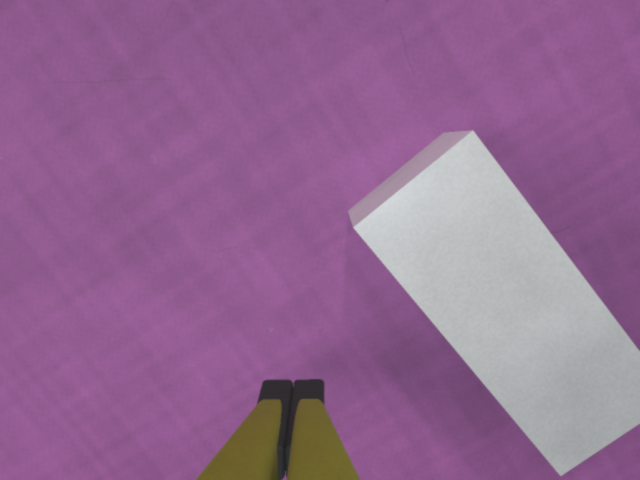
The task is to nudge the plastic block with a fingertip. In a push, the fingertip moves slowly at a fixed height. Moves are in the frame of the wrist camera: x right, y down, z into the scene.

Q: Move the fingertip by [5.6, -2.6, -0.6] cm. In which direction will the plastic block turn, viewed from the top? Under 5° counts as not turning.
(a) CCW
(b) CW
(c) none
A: c
